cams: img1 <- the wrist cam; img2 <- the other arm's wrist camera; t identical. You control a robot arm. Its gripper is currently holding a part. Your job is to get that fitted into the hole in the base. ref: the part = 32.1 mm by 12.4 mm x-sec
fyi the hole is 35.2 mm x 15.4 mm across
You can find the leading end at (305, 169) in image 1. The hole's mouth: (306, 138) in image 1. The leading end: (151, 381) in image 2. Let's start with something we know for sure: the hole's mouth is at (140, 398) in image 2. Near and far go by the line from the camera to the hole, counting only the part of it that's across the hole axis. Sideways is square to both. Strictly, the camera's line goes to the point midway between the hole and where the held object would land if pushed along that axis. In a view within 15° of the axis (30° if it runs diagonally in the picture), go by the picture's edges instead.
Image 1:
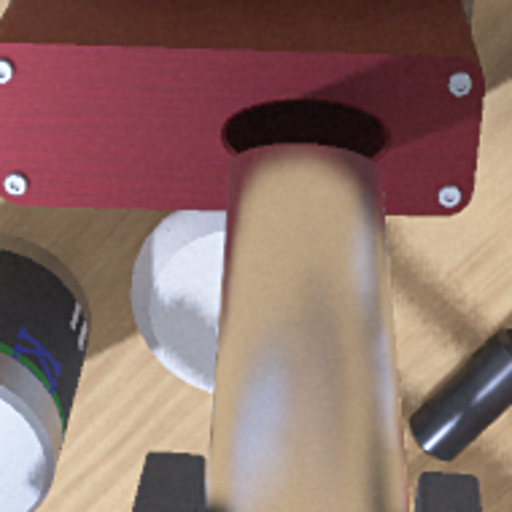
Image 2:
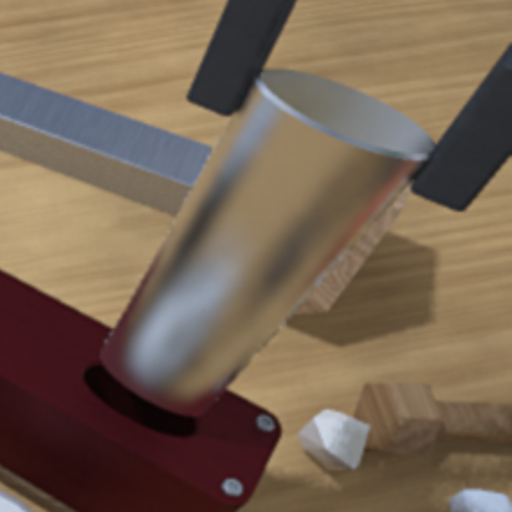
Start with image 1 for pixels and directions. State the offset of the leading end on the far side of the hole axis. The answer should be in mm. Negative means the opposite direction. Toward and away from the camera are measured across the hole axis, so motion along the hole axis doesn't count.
1.9

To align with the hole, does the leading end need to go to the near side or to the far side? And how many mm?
Near side, 1.9 mm
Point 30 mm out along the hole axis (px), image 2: (178, 341)
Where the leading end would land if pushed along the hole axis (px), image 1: (305, 146)
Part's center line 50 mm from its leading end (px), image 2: (216, 290)
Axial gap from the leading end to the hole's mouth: 11.9 mm
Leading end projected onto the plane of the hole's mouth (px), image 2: (137, 402)

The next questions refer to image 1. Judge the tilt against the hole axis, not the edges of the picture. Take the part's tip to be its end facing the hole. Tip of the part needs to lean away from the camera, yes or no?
Yes

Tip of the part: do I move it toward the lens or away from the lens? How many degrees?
Away from the lens, 7°
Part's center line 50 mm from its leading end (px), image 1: (306, 311)

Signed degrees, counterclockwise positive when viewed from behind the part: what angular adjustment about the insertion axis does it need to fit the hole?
+2

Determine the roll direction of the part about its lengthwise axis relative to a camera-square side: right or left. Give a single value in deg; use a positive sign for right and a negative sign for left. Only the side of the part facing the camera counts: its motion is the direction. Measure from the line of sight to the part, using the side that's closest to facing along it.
4

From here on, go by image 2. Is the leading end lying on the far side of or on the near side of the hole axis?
Near side

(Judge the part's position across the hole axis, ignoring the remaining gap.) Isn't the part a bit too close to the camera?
Yes
